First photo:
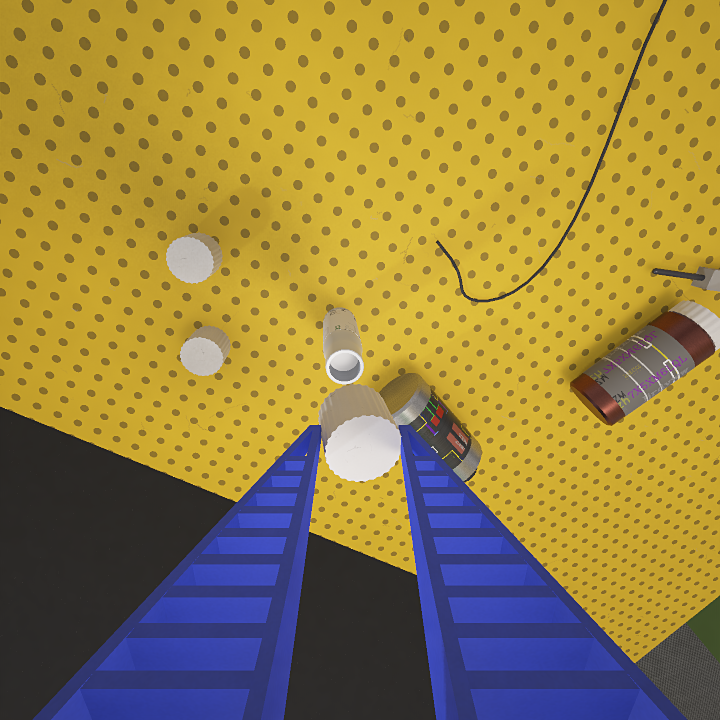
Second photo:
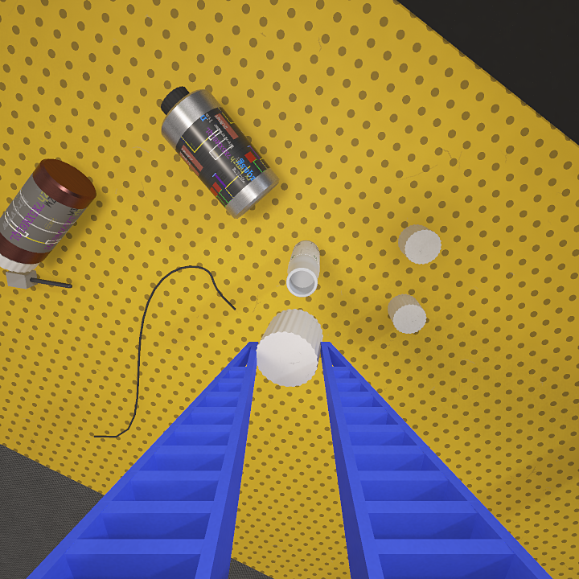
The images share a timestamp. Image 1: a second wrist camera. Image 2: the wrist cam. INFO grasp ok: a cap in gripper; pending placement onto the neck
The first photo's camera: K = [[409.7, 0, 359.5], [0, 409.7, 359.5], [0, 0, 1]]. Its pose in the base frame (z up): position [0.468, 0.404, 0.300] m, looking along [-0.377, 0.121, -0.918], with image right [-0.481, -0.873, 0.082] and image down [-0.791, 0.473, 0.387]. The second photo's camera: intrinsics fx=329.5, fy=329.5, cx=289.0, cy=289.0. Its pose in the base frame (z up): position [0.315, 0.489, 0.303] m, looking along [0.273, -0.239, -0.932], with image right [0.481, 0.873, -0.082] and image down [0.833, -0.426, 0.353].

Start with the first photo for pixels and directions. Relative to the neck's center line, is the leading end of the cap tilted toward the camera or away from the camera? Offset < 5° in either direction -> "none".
none
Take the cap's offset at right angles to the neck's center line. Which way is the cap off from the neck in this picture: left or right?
right
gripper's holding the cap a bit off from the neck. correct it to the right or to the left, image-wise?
to the left
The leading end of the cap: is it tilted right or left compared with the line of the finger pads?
left
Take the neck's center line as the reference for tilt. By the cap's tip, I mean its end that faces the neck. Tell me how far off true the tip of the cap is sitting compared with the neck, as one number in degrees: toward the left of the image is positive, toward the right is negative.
6°
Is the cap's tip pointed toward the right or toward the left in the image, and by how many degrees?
Toward the left, 6°
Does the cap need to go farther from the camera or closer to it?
Farther from the camera, by 6.1 mm.
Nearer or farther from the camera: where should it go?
farther
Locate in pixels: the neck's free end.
(344,367)
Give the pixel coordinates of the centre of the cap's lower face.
(352,414)
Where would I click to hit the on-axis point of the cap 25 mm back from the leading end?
(364,448)
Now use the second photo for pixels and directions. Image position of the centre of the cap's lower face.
(295,334)
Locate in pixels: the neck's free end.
(301,282)
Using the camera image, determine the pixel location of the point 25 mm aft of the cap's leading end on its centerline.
(286,359)
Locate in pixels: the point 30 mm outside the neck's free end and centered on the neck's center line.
(299,299)
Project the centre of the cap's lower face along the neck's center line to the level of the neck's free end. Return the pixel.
(301,291)
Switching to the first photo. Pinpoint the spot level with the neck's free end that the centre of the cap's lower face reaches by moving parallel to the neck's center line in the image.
(345,357)
